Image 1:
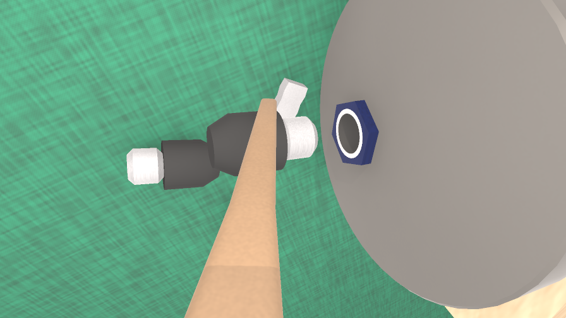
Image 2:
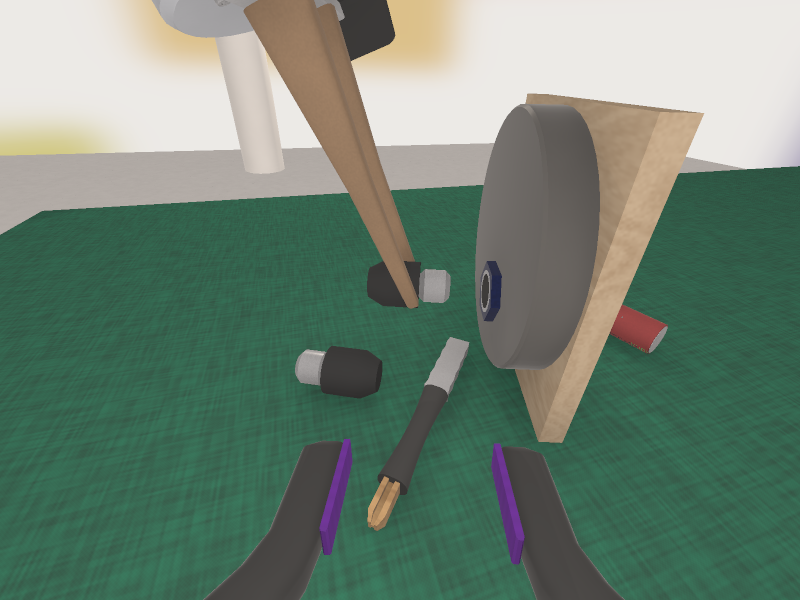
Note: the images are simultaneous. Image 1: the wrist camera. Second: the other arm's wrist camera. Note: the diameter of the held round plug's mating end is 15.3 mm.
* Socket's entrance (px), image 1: (348, 133)
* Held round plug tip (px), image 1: (311, 136)
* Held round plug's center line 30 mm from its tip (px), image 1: (232, 144)
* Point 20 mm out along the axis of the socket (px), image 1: (302, 140)
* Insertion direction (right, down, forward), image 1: [0.93, -0.15, 0.32]
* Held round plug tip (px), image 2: (449, 286)
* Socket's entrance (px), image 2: (485, 291)
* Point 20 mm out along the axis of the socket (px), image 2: (442, 289)
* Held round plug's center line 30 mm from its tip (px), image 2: (385, 283)
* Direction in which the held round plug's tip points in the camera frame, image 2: [1.00, 0.06, -0.05]
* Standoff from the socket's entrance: 16.5 mm
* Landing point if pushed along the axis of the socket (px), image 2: (484, 288)
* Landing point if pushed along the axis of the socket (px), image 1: (349, 130)
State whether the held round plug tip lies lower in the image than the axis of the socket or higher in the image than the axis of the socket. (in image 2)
Higher
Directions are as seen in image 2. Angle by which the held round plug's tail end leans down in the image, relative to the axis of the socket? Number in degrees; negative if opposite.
-1
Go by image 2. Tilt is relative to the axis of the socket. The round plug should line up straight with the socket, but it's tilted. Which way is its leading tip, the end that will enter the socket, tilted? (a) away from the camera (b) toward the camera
b
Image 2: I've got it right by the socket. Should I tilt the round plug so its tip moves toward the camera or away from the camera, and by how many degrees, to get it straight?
Tip away from the camera, 2°
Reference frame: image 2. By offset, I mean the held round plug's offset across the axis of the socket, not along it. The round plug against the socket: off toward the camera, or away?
away
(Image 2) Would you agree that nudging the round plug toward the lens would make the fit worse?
No
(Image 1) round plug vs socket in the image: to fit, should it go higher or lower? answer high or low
low
